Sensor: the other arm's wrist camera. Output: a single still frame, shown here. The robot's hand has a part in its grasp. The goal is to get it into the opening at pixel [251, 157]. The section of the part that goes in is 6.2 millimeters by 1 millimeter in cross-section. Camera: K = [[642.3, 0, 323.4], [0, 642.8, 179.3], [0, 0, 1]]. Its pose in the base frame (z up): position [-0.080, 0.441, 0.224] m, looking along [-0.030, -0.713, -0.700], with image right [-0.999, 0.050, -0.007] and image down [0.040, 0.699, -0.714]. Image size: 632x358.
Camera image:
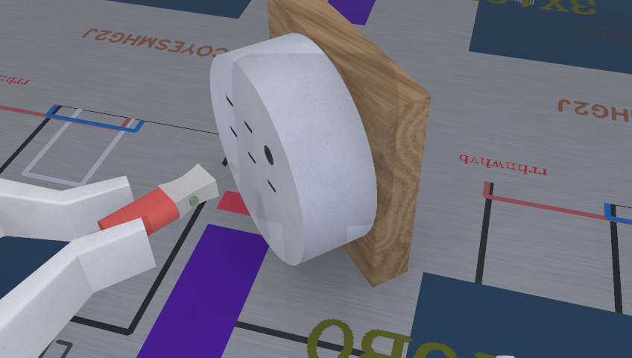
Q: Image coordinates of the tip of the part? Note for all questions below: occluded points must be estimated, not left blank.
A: (227, 169)

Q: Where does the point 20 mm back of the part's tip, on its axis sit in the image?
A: (179, 196)

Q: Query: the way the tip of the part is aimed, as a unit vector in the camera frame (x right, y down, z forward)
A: [0.75, -0.48, 0.46]

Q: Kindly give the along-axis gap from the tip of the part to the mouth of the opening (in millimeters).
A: 11

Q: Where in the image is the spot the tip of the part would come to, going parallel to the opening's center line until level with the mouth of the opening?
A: (256, 158)

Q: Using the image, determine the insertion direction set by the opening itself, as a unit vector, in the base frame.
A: [-0.90, -0.44, 0.00]

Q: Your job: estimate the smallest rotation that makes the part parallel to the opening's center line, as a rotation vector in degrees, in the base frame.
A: [0, -1, -12]

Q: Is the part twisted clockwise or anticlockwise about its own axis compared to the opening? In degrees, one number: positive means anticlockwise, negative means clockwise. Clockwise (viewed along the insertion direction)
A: 0

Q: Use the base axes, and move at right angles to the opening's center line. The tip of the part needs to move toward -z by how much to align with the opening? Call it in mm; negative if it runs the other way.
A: 3

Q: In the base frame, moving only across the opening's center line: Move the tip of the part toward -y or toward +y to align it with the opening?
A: -y

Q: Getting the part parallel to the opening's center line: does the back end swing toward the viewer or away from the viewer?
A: away

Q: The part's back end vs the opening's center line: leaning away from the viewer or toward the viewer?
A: toward

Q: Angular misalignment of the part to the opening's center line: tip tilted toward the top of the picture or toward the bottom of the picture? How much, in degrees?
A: 9° up

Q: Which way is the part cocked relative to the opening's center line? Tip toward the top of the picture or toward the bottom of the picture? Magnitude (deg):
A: 9° up

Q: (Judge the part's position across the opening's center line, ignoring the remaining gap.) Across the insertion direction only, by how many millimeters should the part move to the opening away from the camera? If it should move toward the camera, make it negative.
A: +6 mm

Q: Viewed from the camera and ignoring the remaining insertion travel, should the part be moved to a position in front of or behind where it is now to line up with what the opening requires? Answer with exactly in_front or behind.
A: behind

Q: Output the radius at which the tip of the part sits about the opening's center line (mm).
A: 6
